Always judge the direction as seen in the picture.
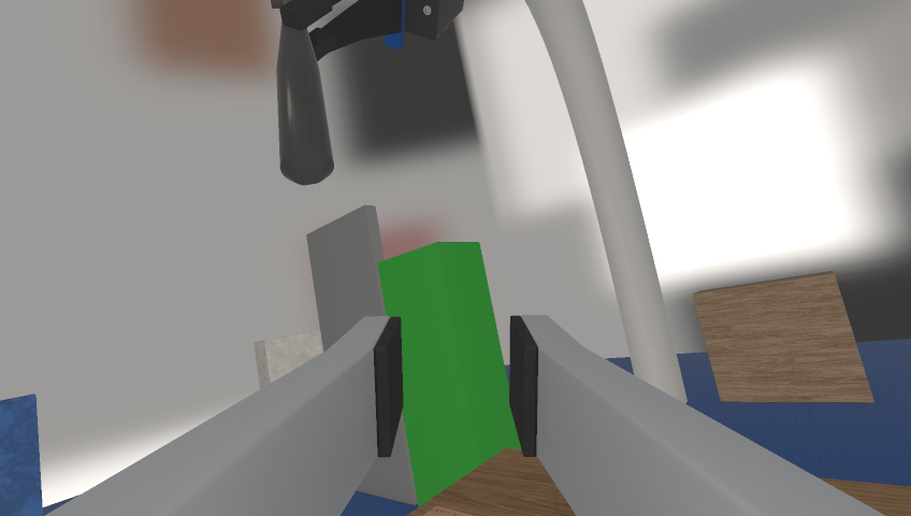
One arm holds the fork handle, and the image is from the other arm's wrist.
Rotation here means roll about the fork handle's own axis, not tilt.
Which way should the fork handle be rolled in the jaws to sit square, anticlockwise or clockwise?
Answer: Clockwise
